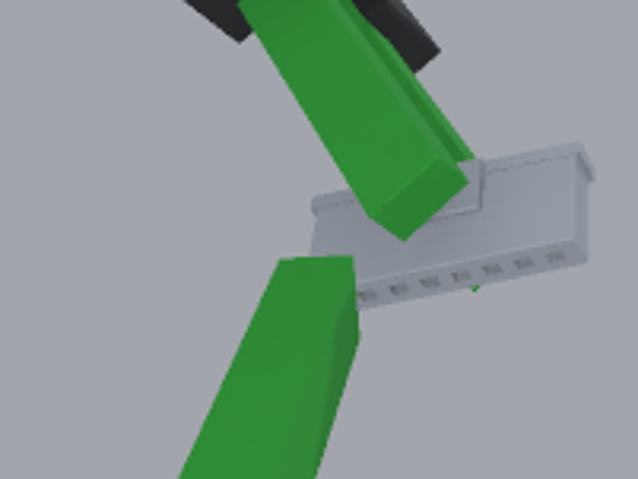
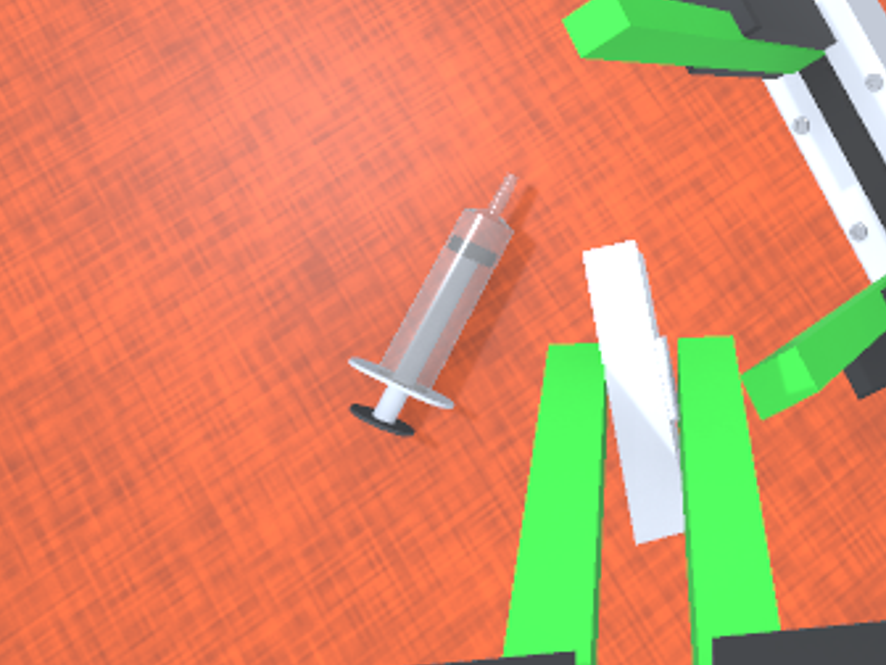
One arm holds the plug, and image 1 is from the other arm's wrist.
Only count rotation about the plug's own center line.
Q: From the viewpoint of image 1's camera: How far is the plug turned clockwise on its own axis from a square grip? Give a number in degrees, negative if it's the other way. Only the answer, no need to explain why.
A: 11
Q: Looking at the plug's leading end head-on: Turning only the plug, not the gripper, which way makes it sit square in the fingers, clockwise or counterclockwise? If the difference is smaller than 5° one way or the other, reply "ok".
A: counterclockwise
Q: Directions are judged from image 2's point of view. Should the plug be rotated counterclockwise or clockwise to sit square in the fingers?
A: clockwise
